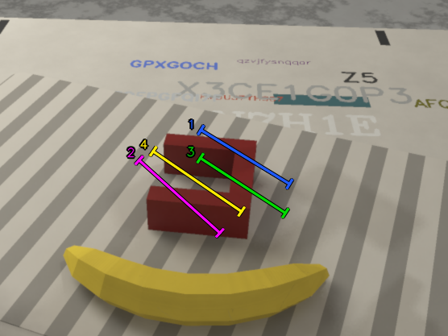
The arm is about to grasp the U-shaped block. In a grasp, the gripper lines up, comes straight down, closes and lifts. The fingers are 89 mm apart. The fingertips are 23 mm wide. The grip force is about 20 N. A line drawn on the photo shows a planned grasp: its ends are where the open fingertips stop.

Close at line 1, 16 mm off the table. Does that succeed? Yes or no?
No
